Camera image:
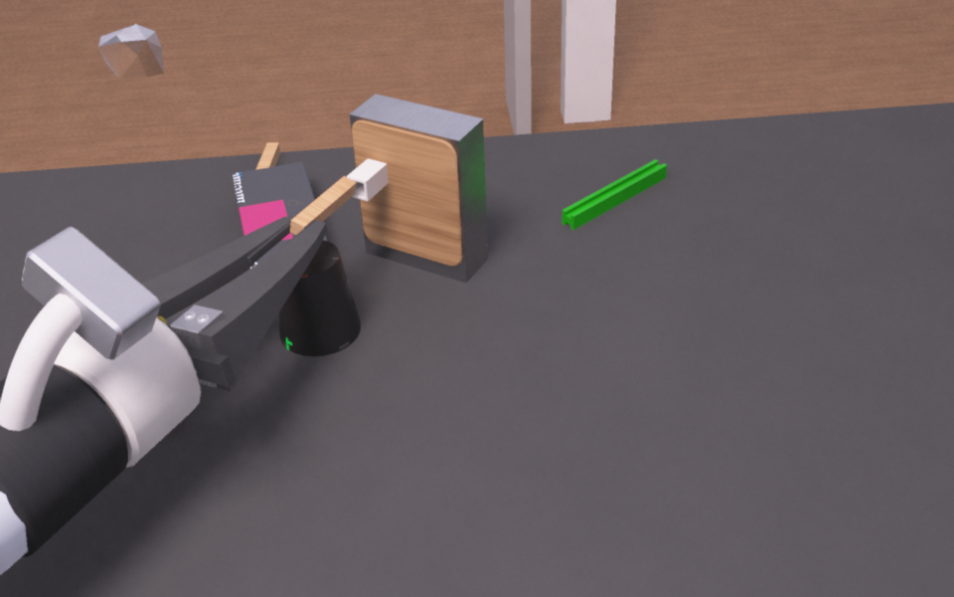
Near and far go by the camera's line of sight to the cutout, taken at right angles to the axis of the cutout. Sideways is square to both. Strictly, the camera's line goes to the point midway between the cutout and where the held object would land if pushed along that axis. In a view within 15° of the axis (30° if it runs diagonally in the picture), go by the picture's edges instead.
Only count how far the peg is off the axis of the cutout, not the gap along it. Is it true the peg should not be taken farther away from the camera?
Yes
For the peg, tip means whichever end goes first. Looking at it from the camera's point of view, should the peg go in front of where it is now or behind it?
front
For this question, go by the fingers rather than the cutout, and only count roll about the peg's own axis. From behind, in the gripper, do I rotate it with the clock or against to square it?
against
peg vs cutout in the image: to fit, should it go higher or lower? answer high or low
low
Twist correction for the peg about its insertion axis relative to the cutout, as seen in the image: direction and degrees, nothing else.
counterclockwise 14°
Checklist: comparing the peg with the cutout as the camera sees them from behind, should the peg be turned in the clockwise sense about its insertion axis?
No
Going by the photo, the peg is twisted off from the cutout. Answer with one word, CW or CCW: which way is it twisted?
CW
